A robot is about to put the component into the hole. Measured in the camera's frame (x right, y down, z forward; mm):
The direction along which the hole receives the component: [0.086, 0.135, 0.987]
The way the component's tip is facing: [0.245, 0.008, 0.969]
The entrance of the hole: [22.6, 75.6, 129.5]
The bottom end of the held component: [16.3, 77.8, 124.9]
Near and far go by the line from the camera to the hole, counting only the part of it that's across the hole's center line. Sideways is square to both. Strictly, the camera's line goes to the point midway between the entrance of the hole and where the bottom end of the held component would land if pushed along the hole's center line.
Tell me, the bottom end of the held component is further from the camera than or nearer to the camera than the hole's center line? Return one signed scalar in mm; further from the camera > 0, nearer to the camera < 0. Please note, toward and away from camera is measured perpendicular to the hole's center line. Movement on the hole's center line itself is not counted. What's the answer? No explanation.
2.1
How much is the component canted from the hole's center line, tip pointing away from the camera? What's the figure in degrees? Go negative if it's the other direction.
-6
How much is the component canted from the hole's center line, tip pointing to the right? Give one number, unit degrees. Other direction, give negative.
10
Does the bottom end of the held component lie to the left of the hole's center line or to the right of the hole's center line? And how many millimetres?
6.2 mm left
